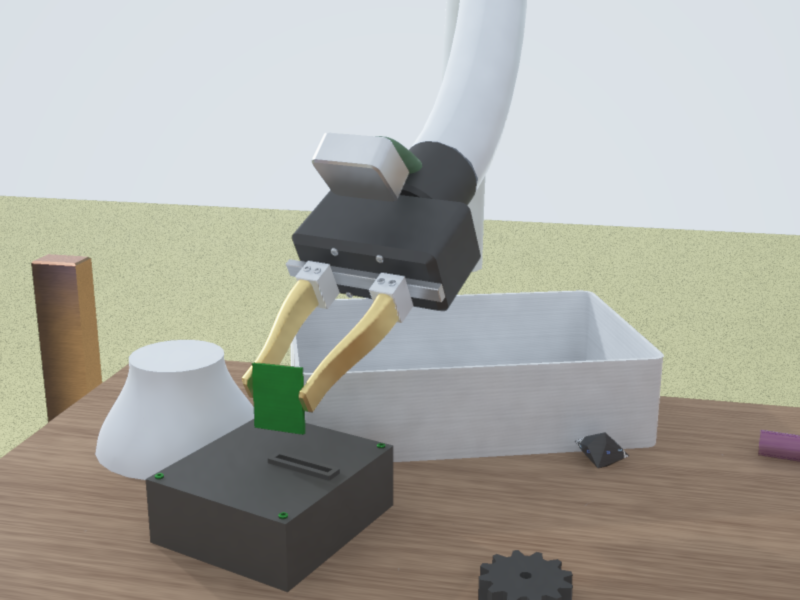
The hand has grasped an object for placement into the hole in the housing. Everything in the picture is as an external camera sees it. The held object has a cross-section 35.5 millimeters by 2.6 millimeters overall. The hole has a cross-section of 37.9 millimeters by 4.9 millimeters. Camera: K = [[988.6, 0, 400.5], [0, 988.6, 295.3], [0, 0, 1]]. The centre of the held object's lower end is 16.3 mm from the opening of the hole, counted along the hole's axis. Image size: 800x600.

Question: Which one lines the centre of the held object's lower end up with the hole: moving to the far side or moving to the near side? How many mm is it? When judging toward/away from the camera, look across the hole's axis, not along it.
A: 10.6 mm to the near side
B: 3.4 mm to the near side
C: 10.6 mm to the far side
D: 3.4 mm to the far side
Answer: A
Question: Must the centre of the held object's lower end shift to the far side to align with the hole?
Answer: no
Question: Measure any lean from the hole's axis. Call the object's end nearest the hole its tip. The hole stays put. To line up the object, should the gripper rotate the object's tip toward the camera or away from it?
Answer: Rotate the tip 9° away from the camera.
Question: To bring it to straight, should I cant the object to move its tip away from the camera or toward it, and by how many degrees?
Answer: Tip away from the camera, 9°
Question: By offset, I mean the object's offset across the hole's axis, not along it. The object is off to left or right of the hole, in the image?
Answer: Left
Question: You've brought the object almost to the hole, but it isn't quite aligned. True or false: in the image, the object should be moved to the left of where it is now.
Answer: False
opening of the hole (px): [303, 463]
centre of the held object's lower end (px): [279, 430]
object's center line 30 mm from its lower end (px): [277, 380]
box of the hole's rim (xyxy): [274, 454, 332, 472]
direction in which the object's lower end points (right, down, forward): [0.02, 0.99, 0.13]
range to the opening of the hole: 58.5 cm
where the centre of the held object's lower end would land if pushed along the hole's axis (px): [280, 456]
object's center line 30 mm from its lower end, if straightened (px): [278, 383]
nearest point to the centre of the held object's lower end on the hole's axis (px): [302, 437]
